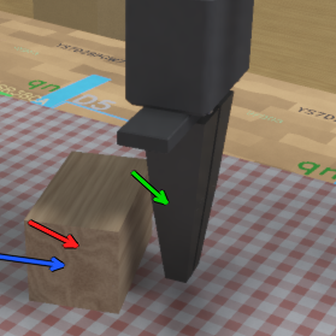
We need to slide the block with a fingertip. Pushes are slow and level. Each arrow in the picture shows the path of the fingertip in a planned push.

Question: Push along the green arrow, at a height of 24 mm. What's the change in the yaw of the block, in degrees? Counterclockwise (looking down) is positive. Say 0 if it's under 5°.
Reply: -30
